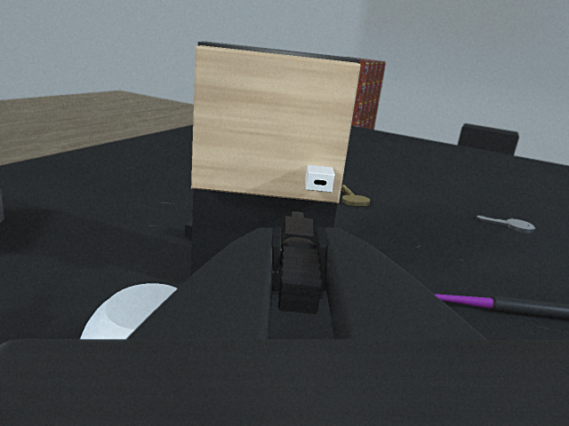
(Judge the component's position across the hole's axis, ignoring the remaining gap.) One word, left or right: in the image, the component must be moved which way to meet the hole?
right

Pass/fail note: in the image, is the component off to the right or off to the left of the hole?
Off to the left

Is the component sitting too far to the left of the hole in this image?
Yes

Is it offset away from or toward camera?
Away

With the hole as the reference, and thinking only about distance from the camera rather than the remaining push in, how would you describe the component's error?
Further from the camera than the target
